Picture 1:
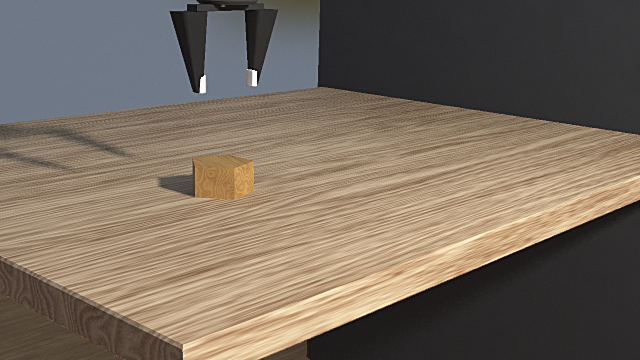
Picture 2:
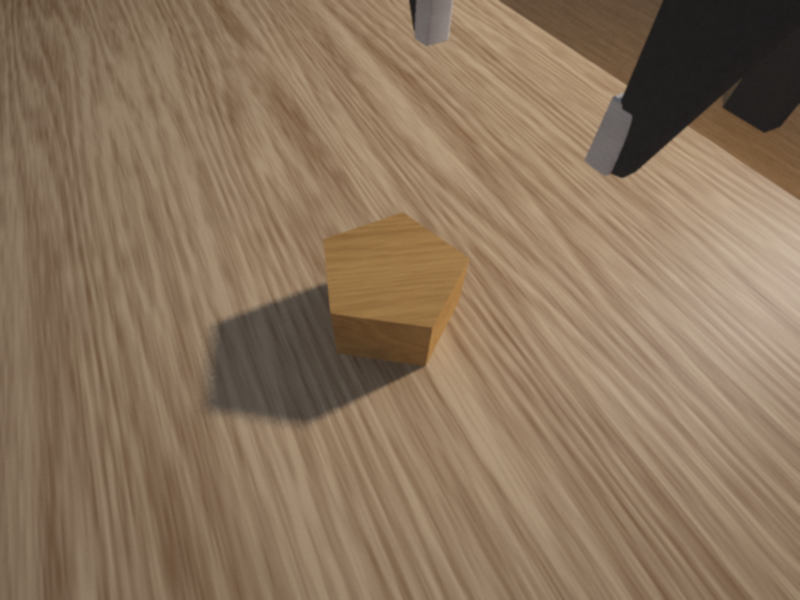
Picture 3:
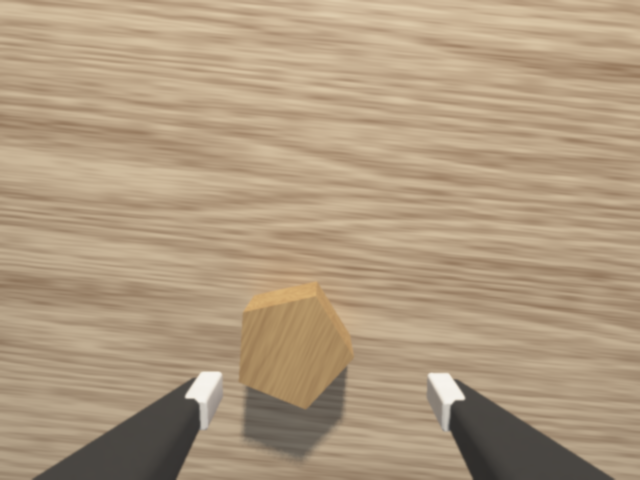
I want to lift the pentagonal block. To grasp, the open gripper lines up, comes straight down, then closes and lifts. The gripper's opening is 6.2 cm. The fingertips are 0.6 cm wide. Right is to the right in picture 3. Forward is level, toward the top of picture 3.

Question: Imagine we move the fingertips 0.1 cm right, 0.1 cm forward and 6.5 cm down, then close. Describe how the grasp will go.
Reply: The fingers miss it, and close on air.

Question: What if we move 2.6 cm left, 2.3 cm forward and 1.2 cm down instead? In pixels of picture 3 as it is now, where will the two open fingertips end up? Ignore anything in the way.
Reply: (151, 299) and (339, 299)

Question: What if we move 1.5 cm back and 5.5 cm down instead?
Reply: (256, 353) and (392, 354)

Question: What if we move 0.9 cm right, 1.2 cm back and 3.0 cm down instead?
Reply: (268, 373) and (427, 373)

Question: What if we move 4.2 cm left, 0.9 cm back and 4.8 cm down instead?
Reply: (159, 347) and (300, 348)

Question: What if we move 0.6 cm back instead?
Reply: (223, 404) and (425, 405)

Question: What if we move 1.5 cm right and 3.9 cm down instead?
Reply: (285, 336) and (437, 336)

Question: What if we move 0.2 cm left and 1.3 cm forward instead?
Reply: (213, 344) and (420, 345)
